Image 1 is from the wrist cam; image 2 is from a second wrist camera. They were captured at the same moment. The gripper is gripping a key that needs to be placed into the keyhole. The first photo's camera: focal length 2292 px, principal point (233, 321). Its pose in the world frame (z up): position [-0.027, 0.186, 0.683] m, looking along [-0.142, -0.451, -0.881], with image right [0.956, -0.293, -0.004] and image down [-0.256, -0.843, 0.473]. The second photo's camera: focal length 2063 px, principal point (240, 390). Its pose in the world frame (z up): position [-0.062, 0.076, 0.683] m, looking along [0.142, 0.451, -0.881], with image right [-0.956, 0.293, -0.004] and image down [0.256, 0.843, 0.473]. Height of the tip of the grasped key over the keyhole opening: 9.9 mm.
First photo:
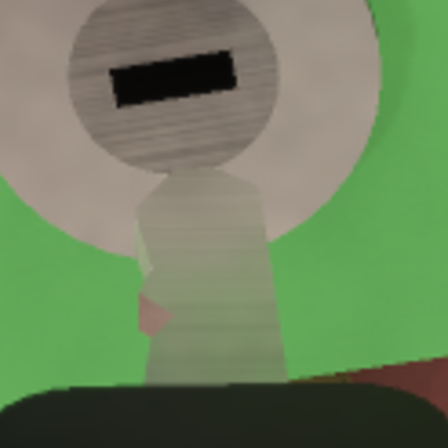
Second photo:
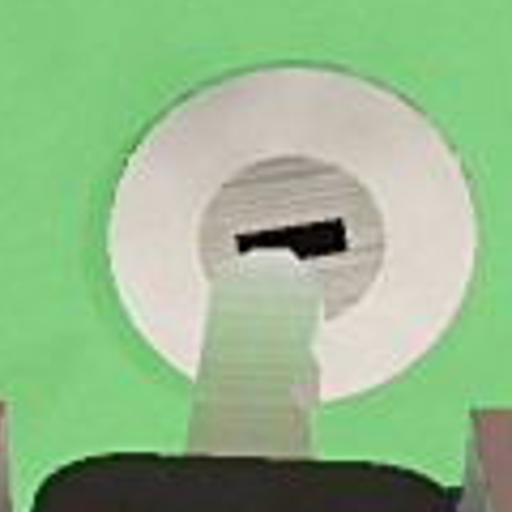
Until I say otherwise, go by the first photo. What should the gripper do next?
Tilt the key's tail end 3 deg left, pivoting on its tip. Roll it 11 deg counterclockwise, as seen from its tail end. Shift the key 0.0016 m left and 0.0028 m to the near side. Then slide it straight in.
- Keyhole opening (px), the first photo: (173, 78)
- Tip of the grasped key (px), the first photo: (194, 184)
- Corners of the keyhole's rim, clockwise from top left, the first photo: (108, 69), (230, 49), (238, 88), (117, 107)
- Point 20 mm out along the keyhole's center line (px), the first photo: (163, 213)
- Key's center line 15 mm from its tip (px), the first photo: (204, 296)
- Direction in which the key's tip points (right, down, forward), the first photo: [-0.05, -0.46, 0.89]
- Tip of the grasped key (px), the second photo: (273, 264)
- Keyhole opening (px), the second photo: (291, 243)
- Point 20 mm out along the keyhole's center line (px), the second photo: (297, 373)
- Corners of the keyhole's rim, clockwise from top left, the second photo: (234, 234), (343, 217), (348, 251), (241, 268)
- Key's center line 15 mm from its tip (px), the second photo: (261, 371)
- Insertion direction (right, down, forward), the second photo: [0.00, -0.47, 0.88]
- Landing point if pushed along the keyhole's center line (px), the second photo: (271, 206)
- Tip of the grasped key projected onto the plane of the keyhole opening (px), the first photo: (197, 120)
